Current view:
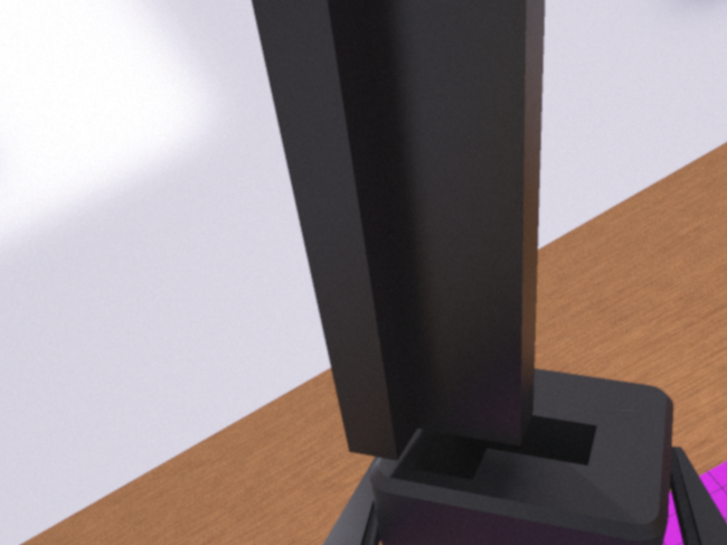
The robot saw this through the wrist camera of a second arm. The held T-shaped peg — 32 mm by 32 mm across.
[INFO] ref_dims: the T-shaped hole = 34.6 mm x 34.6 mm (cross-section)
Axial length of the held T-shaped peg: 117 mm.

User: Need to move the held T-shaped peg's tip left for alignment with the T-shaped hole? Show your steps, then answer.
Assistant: Leading end at (454, 419), T-shaped hole at (515, 431)
Gap along the axis ≈ 5.0 mm
Pushed straight in, it lands at (455, 438)
Its miss has a component of 60.6 px left
Scale that way ≈ 4.54 px/mm
Offset = 60.6 / 4.54 = 13.3 mm
=> no
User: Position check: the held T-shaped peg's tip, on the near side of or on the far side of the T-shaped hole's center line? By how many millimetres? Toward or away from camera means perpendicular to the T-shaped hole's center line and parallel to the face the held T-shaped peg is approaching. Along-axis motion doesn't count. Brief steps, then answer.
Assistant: Leading end at (454, 419), T-shaped hole at (515, 431)
Gap along the axis ≈ 5.0 mm
Pushed straight in, it lands at (455, 438)
Its miss has a component of 4.6 px to the near side
Scale that way ≈ 2.84 px/mm
Offset = 4.6 / 2.84 = 1.6 mm
=> near side, 1.6 mm
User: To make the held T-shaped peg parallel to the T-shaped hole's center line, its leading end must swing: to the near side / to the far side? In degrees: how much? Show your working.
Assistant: If it were straight, the held T-shaped peg would be seen about 53° from end-on
It's seen about 51° from end-on
Its back end leans 53 - 51 = 2° to the near side, so its leading end points to the far side
=> near side, 2°
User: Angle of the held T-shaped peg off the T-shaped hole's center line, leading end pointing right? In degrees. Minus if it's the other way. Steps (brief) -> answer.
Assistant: Leading end at (454, 419)
50 mm back along its center line: (437, 181)
If it were straight, that would be at (440, 178)
The difference has a component of 2.7 px left
At about 6.13 px/mm, that's 2.7 / 6.13 = 0.4 mm
Its back end leans asin(0.4 / 50) = 0° that way
=> 0
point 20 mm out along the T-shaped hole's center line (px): (517, 354)
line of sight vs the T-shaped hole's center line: 52°
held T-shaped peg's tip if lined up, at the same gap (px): (516, 413)
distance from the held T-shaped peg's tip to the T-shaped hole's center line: 13.5 mm
